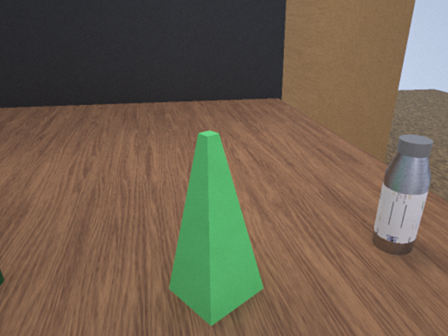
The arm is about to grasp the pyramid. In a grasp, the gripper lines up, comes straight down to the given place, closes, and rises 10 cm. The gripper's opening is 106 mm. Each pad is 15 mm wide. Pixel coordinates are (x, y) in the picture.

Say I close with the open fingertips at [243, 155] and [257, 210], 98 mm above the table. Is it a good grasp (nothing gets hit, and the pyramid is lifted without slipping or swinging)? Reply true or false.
false
